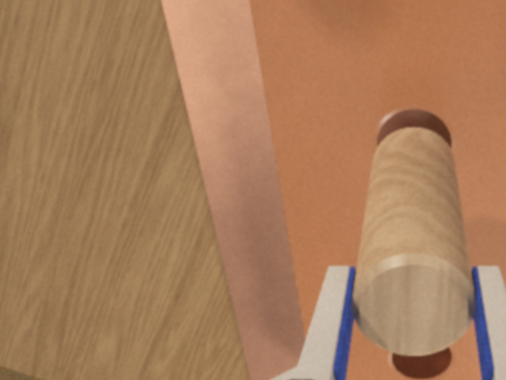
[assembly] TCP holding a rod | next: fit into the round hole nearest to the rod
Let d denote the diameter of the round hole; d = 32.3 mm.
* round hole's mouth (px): (414, 146)
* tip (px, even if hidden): (413, 165)
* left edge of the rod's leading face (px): (377, 165)
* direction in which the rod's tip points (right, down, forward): [0.00, -0.50, 0.87]
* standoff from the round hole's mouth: 31.7 mm
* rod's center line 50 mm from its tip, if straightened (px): (415, 233)
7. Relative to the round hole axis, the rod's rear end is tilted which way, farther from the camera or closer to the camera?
closer
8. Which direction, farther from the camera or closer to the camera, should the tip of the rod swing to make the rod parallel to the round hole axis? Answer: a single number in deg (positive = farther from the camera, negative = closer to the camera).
-3
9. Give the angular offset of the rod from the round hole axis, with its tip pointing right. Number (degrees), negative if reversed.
0
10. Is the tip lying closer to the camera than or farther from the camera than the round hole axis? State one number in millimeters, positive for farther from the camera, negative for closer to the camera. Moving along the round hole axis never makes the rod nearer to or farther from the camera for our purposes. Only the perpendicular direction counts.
-6.1
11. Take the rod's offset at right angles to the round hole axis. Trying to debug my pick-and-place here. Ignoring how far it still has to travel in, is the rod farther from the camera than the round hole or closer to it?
Closer
